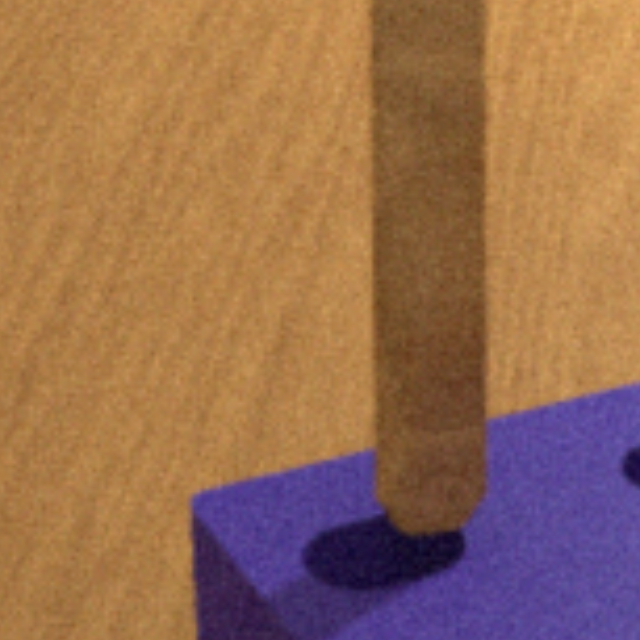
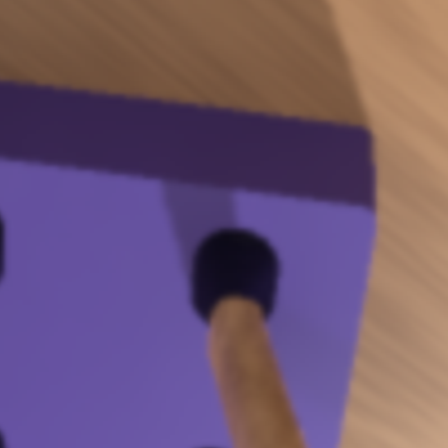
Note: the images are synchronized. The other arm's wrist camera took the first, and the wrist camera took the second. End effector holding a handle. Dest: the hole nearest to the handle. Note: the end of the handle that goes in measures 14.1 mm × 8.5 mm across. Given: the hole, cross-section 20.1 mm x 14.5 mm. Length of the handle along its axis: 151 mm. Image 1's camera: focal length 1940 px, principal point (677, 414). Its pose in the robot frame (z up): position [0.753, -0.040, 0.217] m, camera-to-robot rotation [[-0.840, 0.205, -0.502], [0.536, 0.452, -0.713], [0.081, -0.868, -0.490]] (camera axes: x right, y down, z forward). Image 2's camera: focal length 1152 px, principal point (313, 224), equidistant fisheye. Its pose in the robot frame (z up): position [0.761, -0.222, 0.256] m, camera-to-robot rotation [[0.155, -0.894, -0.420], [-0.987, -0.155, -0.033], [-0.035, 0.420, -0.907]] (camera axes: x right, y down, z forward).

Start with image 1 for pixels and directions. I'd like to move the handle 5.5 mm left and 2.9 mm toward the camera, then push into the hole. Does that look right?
Not yet. Tilt the handle's rear end 19° toward the camera, pivoting on its leading end. Then make that move, and push it straight in.
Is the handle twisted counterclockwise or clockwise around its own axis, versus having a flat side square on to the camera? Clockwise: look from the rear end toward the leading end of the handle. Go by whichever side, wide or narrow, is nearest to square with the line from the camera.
Counterclockwise
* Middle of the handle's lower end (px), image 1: (431, 526)
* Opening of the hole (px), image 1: (385, 550)
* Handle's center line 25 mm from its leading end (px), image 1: (430, 321)
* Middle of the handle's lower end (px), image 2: (230, 318)
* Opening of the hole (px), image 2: (234, 281)
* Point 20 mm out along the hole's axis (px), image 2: (221, 342)
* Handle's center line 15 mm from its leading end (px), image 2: (247, 376)
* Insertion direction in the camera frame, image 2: [0.04, -0.42, 0.91]
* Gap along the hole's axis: 1.5 mm
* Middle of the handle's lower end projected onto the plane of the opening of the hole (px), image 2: (230, 313)
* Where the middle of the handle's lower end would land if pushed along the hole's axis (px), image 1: (431, 537)
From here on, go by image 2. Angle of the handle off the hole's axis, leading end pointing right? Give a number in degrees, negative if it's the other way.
-18
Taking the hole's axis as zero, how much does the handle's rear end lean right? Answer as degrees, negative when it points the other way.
18
